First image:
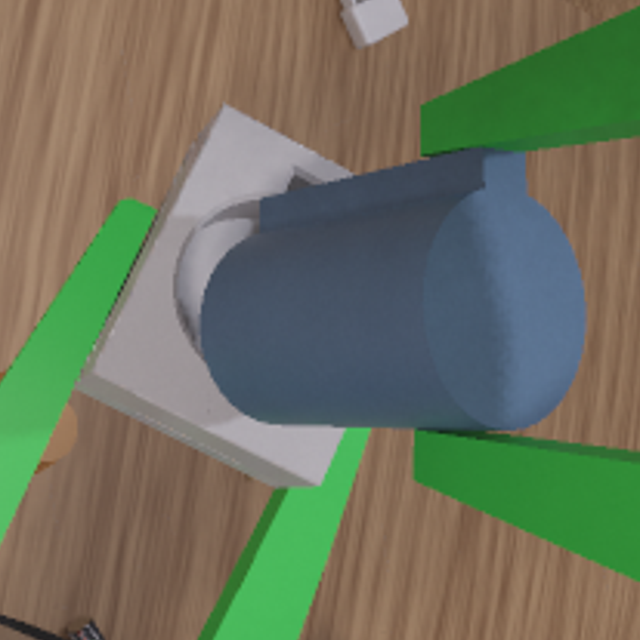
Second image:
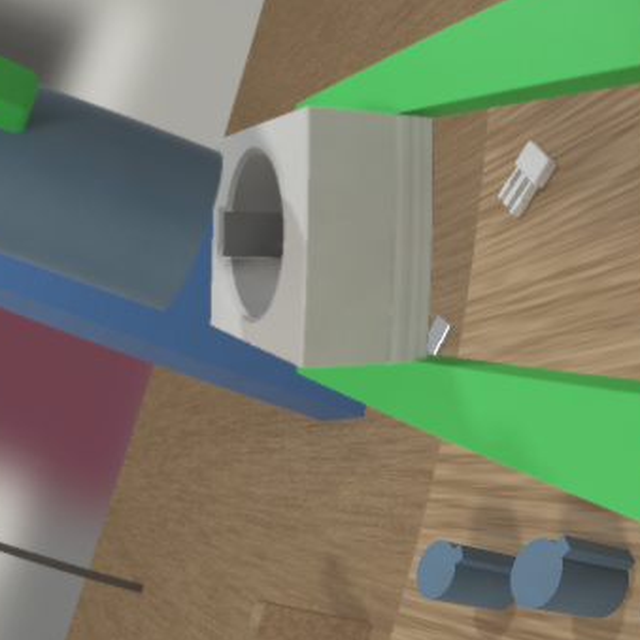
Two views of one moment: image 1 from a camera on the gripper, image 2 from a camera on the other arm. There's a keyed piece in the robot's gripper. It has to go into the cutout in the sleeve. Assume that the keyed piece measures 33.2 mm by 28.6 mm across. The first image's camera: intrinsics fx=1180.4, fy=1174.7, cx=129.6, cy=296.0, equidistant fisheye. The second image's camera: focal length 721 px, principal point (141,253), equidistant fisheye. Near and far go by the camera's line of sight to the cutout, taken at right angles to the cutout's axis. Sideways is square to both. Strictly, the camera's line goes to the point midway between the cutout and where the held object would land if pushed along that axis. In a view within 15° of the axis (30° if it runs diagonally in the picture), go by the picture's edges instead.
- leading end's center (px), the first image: (281,327)
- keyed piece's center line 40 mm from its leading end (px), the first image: (479,310)
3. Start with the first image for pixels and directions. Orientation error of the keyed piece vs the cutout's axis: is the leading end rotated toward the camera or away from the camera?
toward
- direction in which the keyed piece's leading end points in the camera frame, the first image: [-0.49, 0.07, 0.87]
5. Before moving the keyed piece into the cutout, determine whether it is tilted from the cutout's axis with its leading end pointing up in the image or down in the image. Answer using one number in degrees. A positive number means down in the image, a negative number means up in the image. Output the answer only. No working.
-13
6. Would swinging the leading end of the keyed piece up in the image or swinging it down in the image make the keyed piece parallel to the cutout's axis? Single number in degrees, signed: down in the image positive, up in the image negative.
13
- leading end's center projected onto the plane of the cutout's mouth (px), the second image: (267,232)
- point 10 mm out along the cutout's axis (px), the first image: (292,279)
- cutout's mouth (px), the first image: (273,290)
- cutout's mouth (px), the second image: (250,234)
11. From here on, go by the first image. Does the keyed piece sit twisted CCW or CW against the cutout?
It sits twisted 28° CCW.
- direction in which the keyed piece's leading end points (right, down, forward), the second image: [0.93, 0.34, 0.12]
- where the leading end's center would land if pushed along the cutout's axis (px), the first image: (254,340)
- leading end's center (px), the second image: (188,230)
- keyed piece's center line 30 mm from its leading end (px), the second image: (21,169)
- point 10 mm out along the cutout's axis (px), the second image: (199,234)
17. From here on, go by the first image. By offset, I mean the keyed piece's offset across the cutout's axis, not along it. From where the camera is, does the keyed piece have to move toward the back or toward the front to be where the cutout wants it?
back
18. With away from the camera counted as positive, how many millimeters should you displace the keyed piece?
7 mm
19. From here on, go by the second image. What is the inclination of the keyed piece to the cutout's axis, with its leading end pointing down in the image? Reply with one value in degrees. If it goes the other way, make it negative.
19
